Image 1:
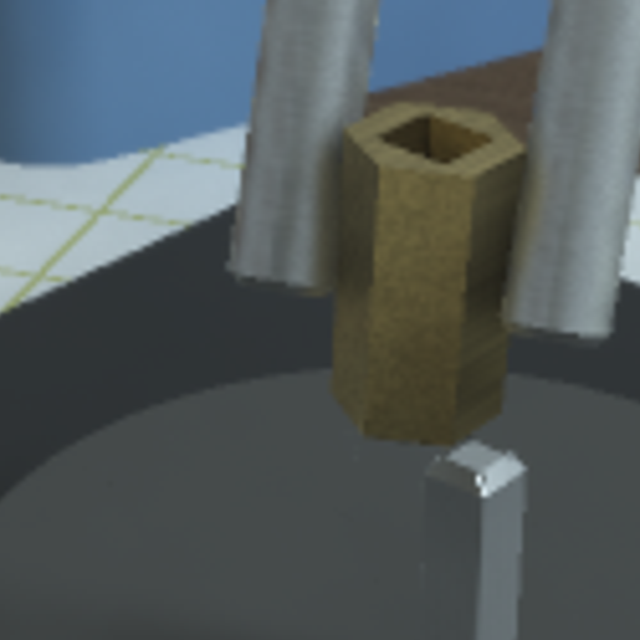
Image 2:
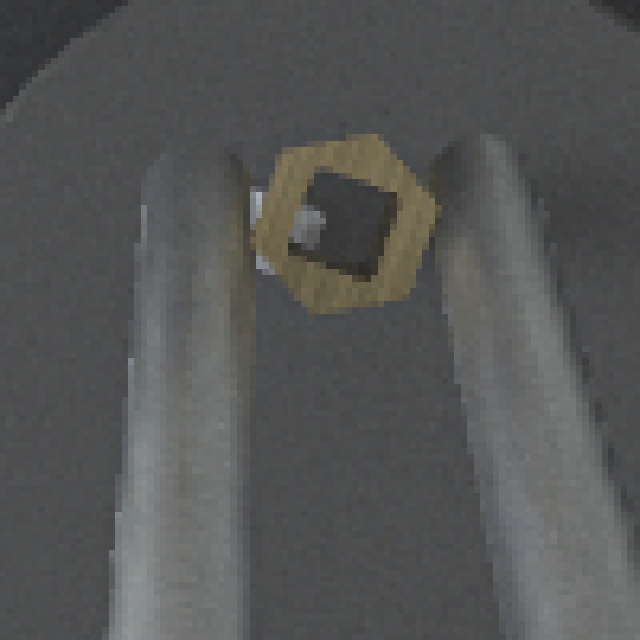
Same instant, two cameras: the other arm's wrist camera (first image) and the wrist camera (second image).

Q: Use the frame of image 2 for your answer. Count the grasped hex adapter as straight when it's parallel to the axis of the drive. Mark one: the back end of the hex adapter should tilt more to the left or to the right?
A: right
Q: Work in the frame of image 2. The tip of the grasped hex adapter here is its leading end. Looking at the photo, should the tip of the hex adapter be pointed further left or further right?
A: It should be pointed further left.
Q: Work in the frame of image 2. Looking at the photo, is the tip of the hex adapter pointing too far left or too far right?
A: It's pointing too far right.
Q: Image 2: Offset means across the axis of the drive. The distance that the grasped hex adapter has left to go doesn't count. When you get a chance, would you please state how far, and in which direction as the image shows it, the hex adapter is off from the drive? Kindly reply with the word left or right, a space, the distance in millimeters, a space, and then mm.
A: right 4.7 mm
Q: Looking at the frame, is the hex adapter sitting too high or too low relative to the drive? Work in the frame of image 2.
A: Too high
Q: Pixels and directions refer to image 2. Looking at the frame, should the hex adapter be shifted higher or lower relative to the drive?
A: Lower
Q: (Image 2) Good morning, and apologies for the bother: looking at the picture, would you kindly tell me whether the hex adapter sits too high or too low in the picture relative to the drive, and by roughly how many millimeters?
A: Too high, by 2.2 mm
